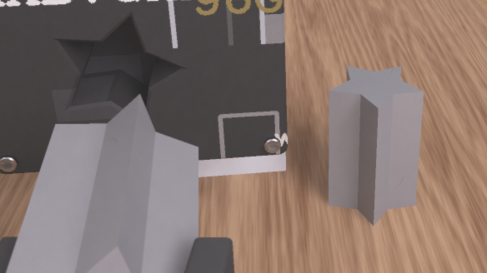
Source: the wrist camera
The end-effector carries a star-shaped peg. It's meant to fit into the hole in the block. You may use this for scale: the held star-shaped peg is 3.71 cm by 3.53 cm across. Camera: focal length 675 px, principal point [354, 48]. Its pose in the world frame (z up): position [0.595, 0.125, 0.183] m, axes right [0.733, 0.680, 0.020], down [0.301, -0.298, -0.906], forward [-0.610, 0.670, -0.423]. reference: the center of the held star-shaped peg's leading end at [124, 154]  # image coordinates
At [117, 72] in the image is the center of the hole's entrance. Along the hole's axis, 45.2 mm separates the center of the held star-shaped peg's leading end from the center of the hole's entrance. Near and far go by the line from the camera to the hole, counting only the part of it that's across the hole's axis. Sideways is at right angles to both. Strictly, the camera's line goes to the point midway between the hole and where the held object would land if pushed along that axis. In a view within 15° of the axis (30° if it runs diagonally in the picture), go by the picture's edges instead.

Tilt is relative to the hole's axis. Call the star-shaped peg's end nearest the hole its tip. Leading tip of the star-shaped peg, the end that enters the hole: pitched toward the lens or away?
Toward the lens
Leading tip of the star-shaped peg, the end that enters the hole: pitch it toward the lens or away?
Away
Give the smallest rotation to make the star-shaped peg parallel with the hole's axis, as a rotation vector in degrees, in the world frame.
[-2, -2, -2]
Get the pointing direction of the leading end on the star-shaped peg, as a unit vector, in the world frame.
[-0.81, 0.58, 0.04]
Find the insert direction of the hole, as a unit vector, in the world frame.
[-0.79, 0.62, 0.00]
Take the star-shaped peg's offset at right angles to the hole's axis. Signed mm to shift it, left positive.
9 mm
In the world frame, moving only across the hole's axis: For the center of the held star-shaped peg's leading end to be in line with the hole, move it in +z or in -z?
+z
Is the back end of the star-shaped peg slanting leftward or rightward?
It slants rightward.
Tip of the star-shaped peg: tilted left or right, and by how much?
Left by 3°
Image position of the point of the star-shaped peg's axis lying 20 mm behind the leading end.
[117, 202]
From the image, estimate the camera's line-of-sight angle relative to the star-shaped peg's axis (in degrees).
36
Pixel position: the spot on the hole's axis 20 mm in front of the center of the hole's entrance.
[106, 102]
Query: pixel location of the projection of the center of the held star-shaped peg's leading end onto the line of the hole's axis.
[90, 149]
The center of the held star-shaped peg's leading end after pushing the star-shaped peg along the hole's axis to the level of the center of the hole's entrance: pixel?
[144, 77]
